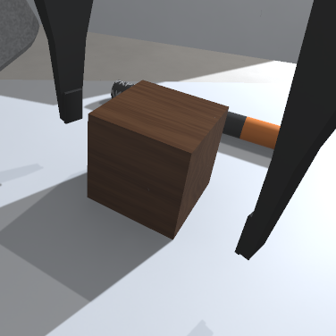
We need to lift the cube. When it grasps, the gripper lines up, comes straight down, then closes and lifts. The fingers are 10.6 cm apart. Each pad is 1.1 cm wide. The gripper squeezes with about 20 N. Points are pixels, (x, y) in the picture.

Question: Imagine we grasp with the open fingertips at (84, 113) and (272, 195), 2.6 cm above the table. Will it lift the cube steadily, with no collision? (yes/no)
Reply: yes
